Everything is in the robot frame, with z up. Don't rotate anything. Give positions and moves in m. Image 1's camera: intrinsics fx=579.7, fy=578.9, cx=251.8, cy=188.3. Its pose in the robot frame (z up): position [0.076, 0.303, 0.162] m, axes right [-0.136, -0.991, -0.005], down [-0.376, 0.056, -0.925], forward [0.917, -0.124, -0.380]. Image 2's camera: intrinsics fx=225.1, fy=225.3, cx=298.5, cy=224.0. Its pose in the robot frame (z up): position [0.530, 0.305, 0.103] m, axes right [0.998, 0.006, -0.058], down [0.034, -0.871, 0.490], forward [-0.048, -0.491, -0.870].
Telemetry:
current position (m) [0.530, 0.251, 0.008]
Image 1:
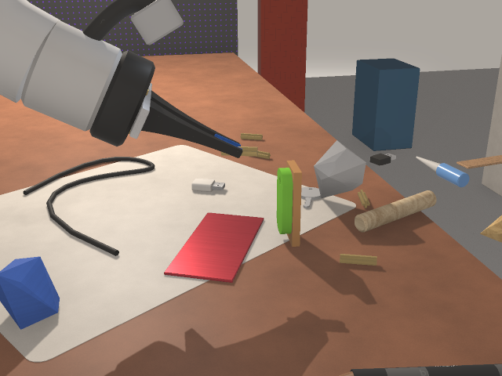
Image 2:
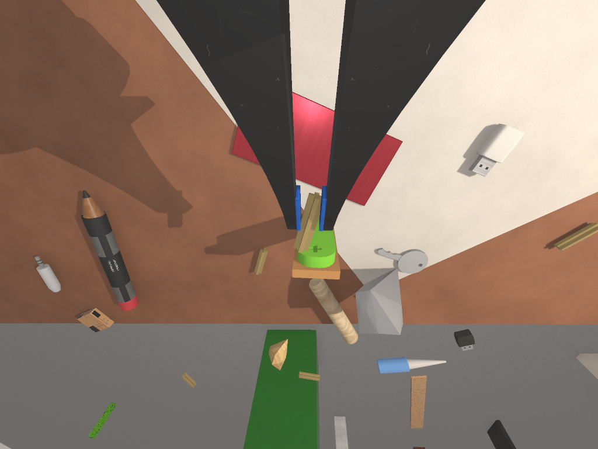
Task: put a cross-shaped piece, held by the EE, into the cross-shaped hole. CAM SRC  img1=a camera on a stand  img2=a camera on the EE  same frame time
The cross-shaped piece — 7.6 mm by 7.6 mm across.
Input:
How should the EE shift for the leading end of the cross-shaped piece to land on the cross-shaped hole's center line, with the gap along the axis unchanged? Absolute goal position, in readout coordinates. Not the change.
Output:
[0.538, 0.251, -0.022]
